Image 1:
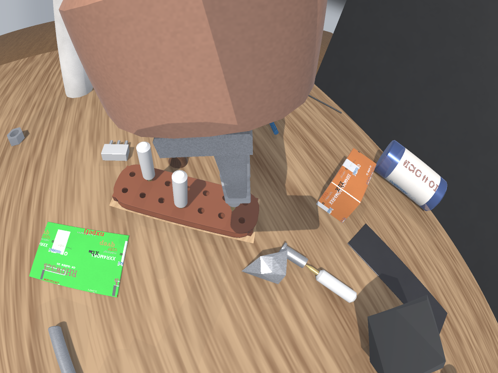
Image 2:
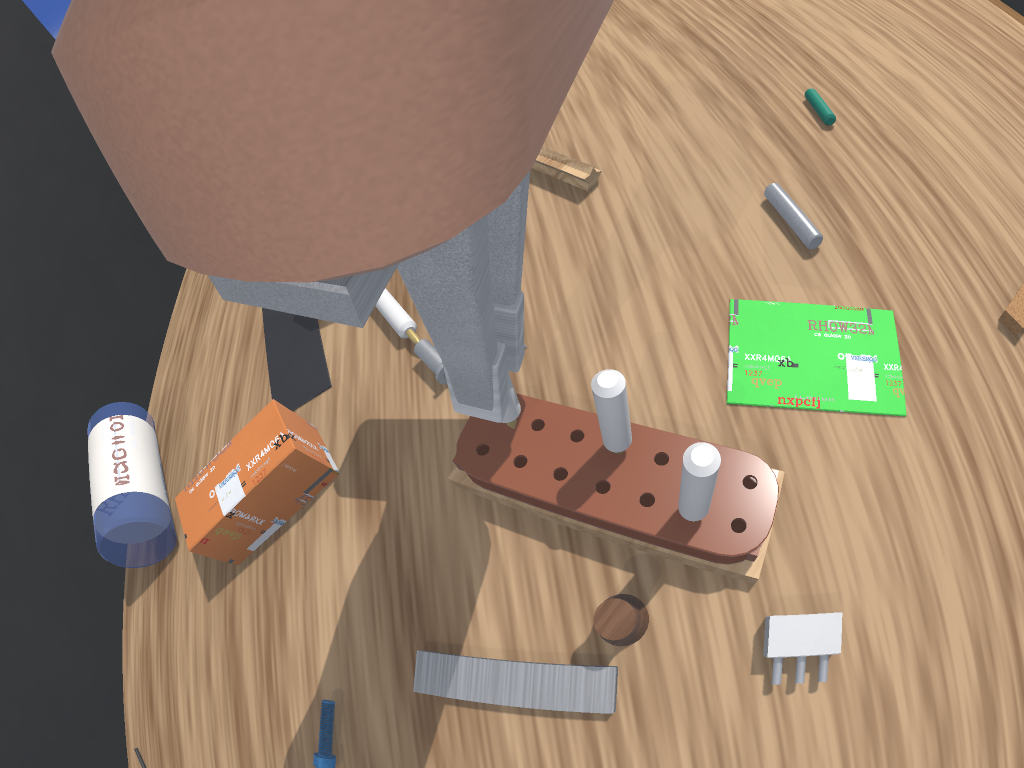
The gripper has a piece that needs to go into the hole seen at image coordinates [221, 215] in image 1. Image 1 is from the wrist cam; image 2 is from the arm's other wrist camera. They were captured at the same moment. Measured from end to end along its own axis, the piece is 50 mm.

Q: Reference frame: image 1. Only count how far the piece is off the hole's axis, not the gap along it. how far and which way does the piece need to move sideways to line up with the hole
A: 6.9 mm left
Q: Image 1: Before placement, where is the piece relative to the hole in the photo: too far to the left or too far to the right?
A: It's too far to the right.
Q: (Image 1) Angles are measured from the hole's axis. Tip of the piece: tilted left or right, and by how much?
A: Right by 5°
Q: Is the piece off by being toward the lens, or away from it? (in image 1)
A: Away from the lens, 5.4 mm.
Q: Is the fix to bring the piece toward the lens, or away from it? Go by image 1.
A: Toward the lens, 5.4 mm.
